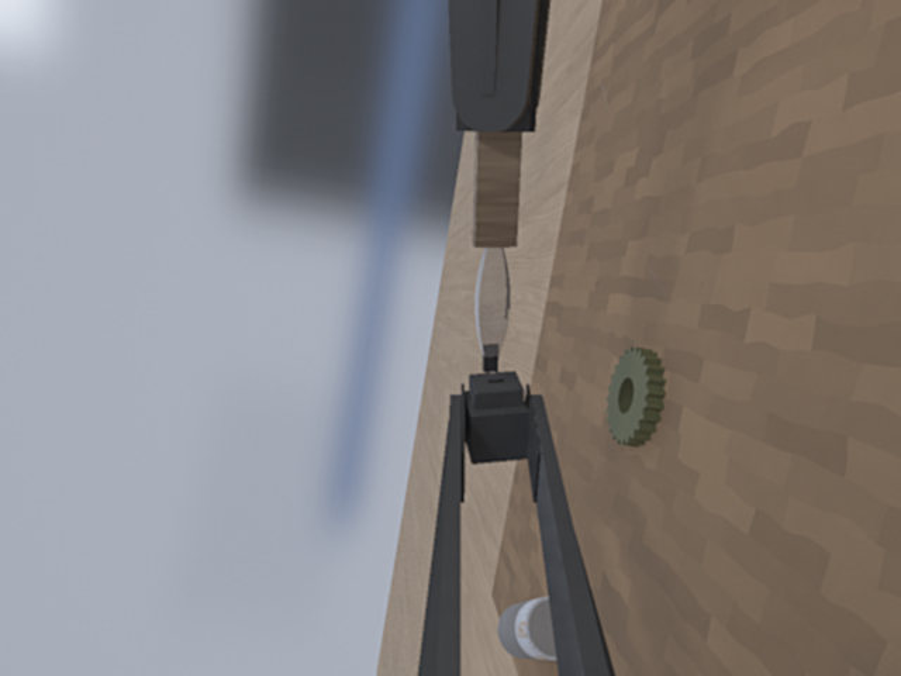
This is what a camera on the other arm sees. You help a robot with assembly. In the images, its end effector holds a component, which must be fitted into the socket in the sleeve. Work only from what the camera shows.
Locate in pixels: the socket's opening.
(496, 381)
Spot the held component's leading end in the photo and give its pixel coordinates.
(490, 371)
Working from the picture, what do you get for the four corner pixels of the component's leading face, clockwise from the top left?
(482, 370), (497, 369), (498, 371), (483, 372)
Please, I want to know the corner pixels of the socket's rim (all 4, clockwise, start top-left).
(487, 379), (503, 378), (504, 382), (488, 383)
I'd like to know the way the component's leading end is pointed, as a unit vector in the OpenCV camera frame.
[-0.02, 0.94, 0.35]
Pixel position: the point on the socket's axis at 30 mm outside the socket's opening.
(497, 284)
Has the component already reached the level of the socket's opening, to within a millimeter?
no
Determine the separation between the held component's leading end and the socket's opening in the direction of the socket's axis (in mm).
6.4 mm
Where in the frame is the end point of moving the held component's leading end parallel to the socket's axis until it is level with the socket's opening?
(489, 391)
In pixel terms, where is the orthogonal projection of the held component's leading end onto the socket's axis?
(496, 361)
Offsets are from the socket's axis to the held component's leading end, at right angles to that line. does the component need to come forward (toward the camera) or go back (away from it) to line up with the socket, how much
back, 5.8 mm
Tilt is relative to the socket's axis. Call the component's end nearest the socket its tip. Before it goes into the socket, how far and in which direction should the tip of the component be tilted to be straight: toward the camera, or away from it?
7° away from the camera
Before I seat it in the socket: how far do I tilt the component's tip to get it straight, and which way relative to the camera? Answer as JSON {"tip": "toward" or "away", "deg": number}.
{"tip": "away", "deg": 7}
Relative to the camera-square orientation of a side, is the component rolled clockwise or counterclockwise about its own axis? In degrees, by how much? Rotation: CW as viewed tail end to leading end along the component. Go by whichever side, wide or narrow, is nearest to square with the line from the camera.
Hard to tell from this view: somewhere between 26° clockwise and 17° counterclockwise. I'd look again from closer, or from another side.
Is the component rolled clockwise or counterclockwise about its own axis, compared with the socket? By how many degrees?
Can't tell exactly from this view: probably between 17° clockwise and 26° counterclockwise. A closer look or another angle would help.
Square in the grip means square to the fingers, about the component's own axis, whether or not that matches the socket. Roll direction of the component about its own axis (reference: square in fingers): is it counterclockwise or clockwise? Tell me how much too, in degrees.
Unclear from this view: probably between 22° counterclockwise and 65° counterclockwise. I'd look again from closer, or from another side.
